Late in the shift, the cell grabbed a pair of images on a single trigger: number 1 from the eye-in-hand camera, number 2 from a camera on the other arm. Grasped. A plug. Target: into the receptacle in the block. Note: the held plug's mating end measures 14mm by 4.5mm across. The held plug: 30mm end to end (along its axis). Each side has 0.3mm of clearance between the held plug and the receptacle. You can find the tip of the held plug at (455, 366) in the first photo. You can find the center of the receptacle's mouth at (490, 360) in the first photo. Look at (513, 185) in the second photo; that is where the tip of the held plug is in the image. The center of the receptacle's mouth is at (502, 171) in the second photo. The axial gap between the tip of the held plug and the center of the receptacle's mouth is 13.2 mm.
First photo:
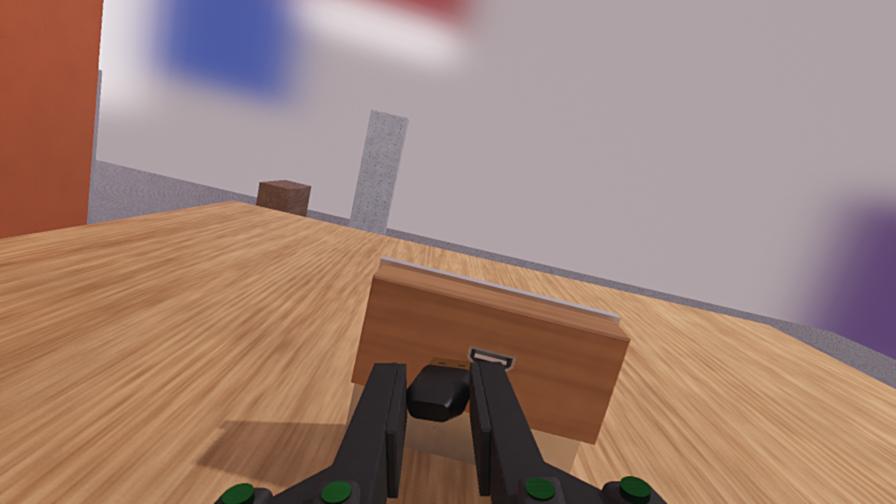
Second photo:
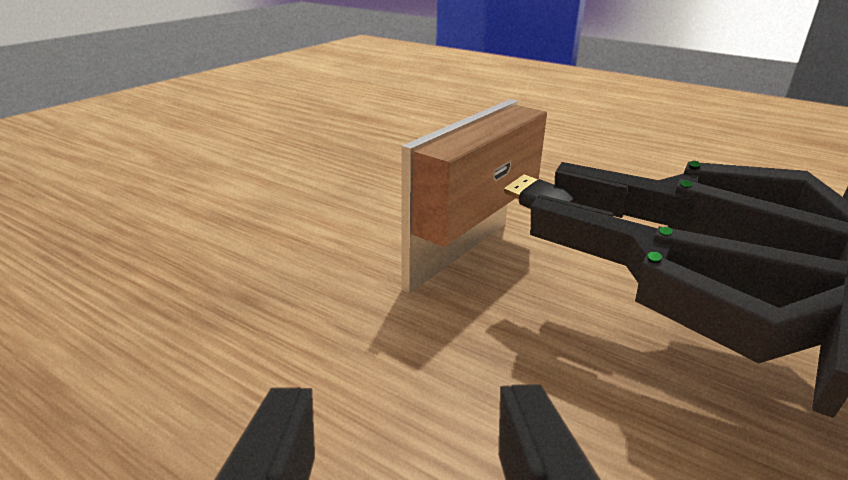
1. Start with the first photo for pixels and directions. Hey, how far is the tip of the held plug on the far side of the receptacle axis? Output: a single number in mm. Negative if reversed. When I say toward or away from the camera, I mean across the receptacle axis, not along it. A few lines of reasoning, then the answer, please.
The first photo: leading end at (455, 366), receptacle at (490, 360)
The second photo: leading end at (513, 185), receptacle at (502, 171)
Let g be the gap along the axis, d the offset away from the first photo's camera, and s the offset to the right in the first photo
s ≈ -11.7 mm
In the first photo it looks 1.5 mm out along the axis: 0.41 g + 0.91 d + 0.08 s = 1.5
In the second photo it looks 7.0 mm out along the axis: 0.9 g + 0.26 d + 0.35 s = 7.0
Solving: g = 13.3 mm, d = -3.3 mm
So: -3.3
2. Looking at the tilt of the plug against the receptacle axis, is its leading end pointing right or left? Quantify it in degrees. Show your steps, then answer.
Leading end at (455, 366)
20 mm back along its center line: (438, 394)
If it were straight, that would be at (450, 398)
The difference has a component of 12.6 px left
At about 3.67 px/mm, that's 12.6 / 3.67 = 3.4 mm
Its rear end leans asin(3.4 / 20) = 10° that way, so its leading end points right
So: Right, 10°
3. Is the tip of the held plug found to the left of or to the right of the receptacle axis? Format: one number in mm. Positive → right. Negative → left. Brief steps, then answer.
Leading end at (455, 366), receptacle at (490, 360)
Gap along the axis ≈ 13.2 mm
Pushed straight in, it lands at (457, 349)
Its miss has a component of 33.8 px left
Scale that way ≈ 2.9 px/mm
Offset = 33.8 / 2.9 = 11.7 mm
So: -11.7
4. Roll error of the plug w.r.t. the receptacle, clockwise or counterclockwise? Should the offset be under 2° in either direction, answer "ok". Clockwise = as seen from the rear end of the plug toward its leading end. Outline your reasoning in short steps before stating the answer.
Across its leading end, its midline runs from (433, 363) to (476, 368)
Matched to the receptacle, that would run from (434, 359) to (476, 373)
So it's rolled about 12° counterclockwise
So: Counterclockwise
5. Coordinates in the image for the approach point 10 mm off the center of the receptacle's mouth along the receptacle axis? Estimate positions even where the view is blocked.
(491, 373)
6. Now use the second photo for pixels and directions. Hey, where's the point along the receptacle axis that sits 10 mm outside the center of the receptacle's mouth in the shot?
(520, 176)
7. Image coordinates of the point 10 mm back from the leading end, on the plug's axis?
(531, 192)
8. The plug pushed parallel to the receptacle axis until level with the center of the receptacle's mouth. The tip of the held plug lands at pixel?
(489, 177)
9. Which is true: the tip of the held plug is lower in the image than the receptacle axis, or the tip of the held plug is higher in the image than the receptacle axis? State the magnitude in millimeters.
Lower, 4.6 mm
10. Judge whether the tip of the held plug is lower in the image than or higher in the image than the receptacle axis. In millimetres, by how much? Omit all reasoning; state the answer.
Lower, 4.6 mm
